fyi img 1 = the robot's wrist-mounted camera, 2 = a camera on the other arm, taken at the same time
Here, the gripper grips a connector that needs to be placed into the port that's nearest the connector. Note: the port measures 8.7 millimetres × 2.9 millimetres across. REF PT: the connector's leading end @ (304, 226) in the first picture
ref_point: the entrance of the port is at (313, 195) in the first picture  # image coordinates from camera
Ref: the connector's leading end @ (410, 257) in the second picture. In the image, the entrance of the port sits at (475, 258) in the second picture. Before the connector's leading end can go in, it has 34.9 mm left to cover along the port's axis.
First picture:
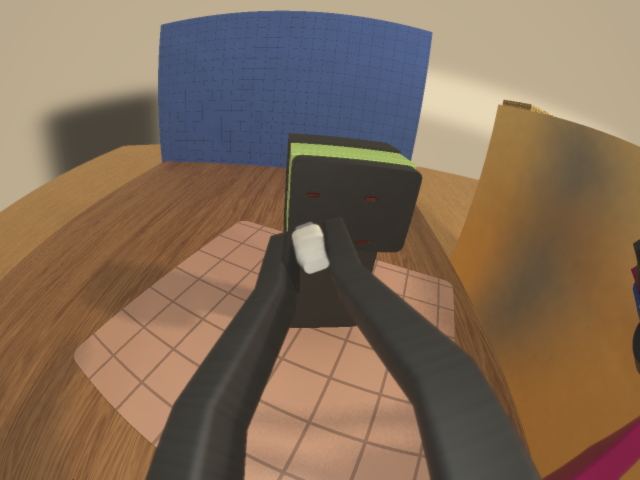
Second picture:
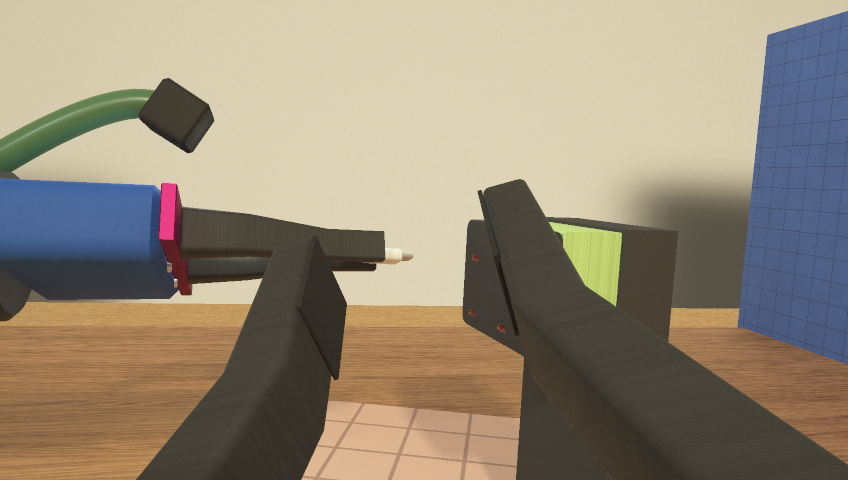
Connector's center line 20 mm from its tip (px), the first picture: (311, 248)
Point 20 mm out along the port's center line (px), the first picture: (316, 210)
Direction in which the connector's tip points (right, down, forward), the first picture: [-0.18, -0.47, 0.86]
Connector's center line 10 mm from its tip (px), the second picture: (393, 256)
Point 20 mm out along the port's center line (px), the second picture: (441, 257)
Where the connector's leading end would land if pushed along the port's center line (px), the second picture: (469, 257)
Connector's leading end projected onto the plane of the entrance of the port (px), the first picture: (300, 196)
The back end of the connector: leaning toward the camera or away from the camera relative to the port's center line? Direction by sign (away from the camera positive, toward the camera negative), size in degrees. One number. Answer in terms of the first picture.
-3
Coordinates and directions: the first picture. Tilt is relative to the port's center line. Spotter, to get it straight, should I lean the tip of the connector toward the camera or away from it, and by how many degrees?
Toward the camera, 3°
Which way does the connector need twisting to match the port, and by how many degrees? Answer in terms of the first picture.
Clockwise, 22°
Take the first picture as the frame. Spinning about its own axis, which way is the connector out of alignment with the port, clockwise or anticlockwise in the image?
It's out anticlockwise.
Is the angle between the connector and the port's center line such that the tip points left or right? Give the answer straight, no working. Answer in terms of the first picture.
Left
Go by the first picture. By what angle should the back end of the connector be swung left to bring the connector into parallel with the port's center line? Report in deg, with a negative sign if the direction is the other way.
5
